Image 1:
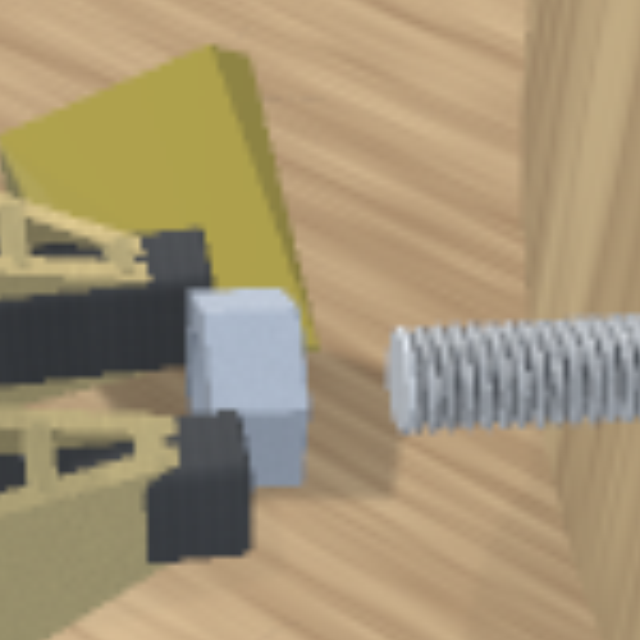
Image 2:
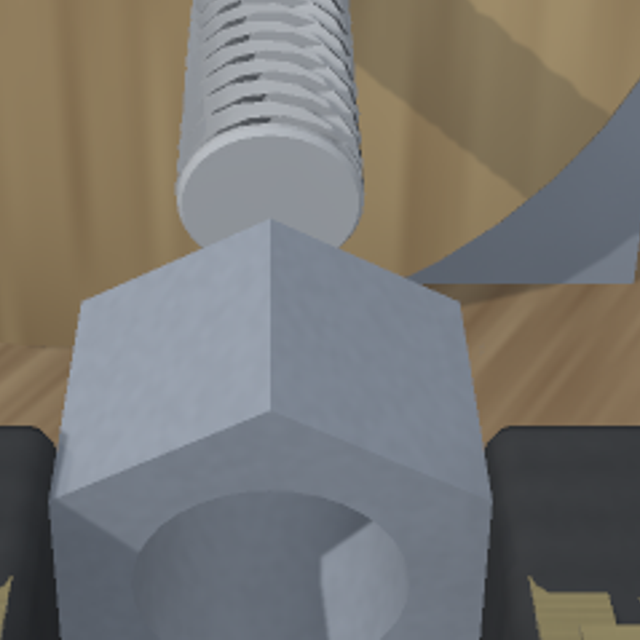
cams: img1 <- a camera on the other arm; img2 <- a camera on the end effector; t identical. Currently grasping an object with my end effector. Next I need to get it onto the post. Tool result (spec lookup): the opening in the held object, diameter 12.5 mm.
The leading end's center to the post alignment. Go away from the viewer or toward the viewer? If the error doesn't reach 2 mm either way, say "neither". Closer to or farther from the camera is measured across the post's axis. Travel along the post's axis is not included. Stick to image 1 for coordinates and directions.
neither
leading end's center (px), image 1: x=292, y=385
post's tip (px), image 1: x=397, y=380
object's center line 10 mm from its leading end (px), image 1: x=200, y=390
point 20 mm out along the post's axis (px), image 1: x=212, y=391
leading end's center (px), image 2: x=270, y=375
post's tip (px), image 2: x=270, y=205
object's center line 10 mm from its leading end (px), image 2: x=270, y=581
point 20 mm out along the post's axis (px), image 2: x=270, y=553
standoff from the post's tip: 11 mm
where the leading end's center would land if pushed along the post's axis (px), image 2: x=270, y=202
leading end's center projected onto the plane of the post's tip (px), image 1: x=398, y=379
